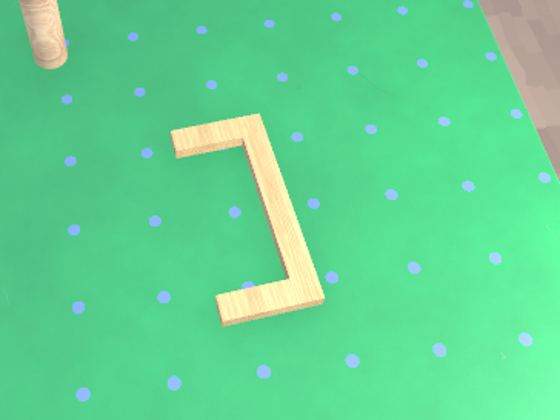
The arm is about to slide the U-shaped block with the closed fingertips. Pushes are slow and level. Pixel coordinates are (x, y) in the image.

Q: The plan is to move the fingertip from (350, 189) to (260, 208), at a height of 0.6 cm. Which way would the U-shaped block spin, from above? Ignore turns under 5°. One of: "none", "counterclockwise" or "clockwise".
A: none
